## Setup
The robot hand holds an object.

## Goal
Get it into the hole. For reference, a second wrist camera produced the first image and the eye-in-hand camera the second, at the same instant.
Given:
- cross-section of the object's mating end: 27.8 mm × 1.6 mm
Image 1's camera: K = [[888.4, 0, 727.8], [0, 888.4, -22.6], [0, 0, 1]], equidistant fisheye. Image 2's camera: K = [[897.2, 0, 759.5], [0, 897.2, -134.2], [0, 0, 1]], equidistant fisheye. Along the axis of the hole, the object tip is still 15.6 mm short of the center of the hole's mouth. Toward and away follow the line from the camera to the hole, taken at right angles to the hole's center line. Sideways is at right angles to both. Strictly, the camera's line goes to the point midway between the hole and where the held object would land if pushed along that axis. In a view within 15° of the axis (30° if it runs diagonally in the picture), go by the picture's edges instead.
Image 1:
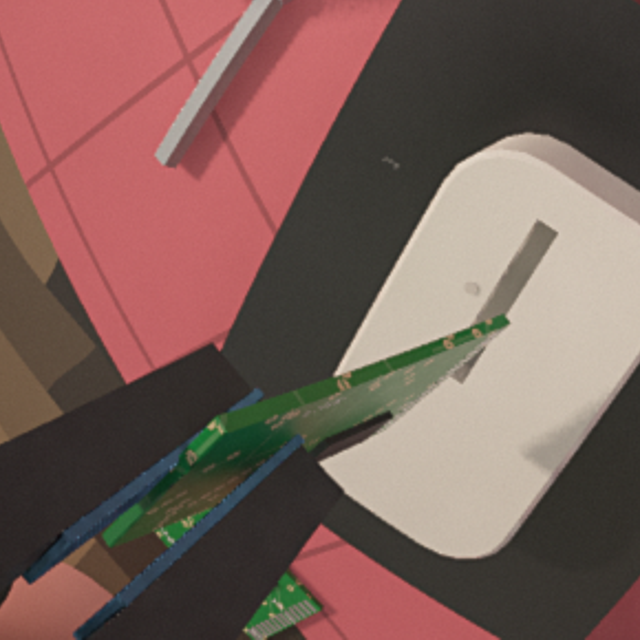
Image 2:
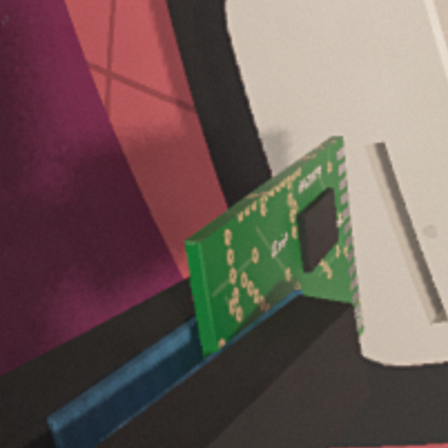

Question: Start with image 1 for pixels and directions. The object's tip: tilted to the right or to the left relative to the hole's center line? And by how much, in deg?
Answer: right, 12 degrees

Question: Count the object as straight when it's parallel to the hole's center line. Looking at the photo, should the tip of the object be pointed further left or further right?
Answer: It should be pointed further left.

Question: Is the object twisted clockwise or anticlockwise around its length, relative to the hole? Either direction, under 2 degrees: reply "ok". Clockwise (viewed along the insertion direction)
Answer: clockwise

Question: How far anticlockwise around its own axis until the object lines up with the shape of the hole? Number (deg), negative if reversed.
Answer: +14

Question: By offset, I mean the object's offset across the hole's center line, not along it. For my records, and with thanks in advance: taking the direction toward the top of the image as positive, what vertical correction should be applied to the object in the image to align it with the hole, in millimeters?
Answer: +4.8 mm

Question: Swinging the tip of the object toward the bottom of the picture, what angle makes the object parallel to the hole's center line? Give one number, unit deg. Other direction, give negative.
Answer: -7

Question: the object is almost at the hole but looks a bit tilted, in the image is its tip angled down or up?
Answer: its tip is angled down.

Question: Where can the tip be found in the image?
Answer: (441, 375)

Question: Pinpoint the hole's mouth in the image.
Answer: (497, 305)

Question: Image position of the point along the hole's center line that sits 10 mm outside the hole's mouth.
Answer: (476, 329)

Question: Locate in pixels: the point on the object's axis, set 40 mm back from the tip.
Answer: (220, 466)

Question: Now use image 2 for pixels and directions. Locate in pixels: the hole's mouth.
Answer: (406, 235)

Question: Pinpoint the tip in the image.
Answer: (347, 235)

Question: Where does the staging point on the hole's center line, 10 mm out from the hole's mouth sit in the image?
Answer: (378, 260)

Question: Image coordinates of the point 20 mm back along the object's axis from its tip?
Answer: (305, 285)

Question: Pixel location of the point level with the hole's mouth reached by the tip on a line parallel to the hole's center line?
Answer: (394, 200)

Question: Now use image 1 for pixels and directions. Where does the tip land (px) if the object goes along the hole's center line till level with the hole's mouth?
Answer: (478, 333)
